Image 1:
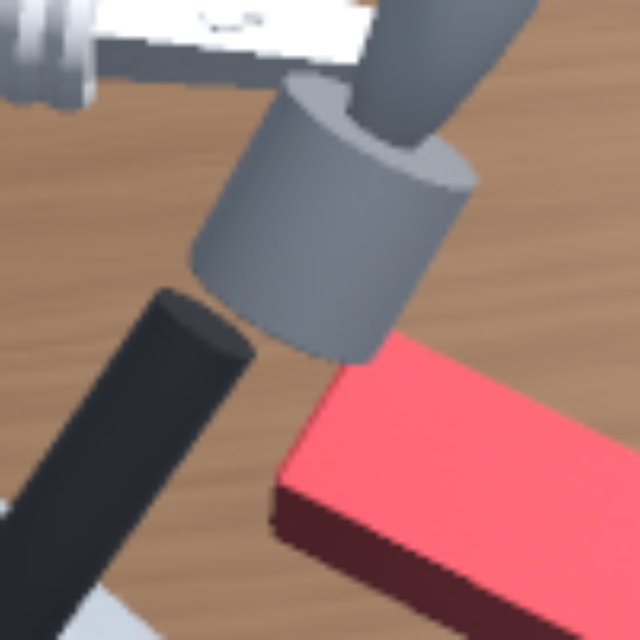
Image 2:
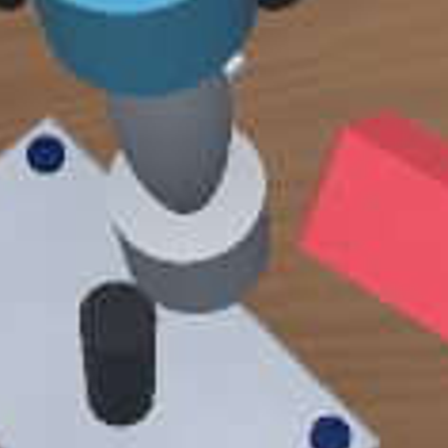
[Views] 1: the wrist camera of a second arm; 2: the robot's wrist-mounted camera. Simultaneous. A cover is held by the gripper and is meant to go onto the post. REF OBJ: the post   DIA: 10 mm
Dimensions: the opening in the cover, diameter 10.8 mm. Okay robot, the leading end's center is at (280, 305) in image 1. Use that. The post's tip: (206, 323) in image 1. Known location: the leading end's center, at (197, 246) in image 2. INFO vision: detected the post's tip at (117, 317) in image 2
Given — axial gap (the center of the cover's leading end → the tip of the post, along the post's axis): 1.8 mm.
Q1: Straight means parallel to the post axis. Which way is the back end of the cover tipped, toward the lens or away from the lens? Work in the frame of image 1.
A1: Toward the lens

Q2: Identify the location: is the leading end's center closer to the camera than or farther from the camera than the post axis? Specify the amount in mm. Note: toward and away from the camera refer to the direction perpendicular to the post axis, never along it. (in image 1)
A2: Farther, 12.9 mm

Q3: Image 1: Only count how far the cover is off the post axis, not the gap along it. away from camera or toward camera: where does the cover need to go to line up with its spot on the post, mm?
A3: toward camera, 12.9 mm

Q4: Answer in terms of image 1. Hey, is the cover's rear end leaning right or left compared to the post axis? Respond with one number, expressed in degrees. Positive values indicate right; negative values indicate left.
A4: -5

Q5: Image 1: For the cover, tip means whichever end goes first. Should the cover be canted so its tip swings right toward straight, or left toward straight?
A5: Left
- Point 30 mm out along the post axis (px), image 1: (409, 31)
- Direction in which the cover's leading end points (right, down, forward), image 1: [-0.46, 0.84, 0.29]
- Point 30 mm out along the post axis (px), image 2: (114, 219)
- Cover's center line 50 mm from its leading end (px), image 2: (159, 53)
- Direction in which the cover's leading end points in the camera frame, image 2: [0.10, 0.35, 0.93]
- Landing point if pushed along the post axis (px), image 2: (196, 251)
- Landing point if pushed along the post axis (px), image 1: (269, 321)

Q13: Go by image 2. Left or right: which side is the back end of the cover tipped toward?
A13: Left

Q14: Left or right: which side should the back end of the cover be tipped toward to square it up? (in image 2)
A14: Right

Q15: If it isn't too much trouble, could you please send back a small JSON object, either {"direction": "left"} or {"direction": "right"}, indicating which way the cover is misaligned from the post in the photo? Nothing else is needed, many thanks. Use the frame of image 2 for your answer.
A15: {"direction": "right"}

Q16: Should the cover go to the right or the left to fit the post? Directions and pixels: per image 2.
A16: It should go to the left.
